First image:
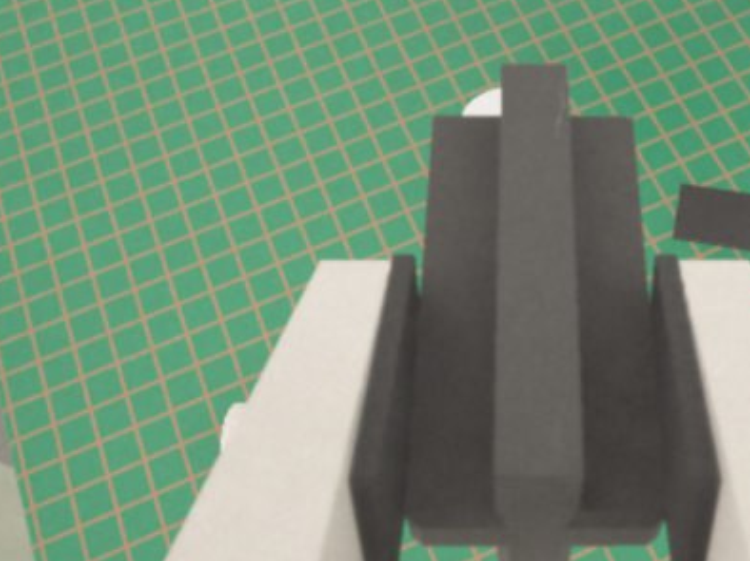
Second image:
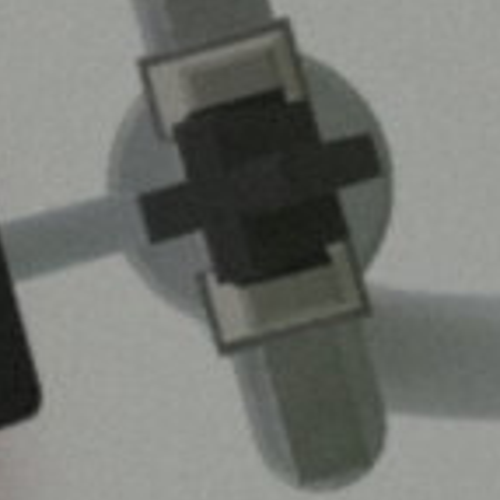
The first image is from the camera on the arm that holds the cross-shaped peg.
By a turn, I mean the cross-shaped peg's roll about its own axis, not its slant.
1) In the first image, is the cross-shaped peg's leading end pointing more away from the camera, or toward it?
away
